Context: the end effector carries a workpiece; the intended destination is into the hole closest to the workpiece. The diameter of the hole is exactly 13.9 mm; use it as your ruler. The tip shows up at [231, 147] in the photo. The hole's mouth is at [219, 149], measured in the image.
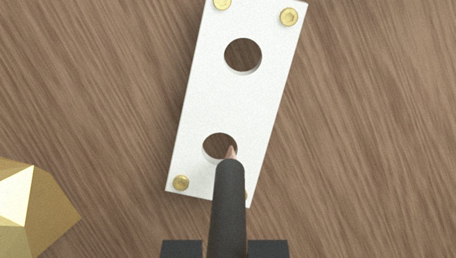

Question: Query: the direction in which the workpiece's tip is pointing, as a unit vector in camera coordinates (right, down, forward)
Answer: [0.02, -0.34, 0.94]
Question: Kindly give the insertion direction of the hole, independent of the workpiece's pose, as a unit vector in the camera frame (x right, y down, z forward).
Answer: [0.00, -0.36, 0.93]
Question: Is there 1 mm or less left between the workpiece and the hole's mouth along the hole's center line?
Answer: Yes
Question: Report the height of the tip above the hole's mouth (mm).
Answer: 0
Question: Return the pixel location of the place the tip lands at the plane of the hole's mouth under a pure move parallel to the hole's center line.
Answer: [231, 146]
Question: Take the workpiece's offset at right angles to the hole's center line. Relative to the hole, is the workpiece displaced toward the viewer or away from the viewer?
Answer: Toward the viewer
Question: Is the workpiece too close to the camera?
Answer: Yes.
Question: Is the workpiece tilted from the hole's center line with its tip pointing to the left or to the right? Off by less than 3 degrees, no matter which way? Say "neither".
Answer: neither
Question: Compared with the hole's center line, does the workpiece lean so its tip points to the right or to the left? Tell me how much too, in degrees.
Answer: 1.2 degrees right
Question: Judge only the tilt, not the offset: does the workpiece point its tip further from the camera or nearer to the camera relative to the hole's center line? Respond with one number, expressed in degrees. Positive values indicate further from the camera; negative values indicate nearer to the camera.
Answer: +1.3
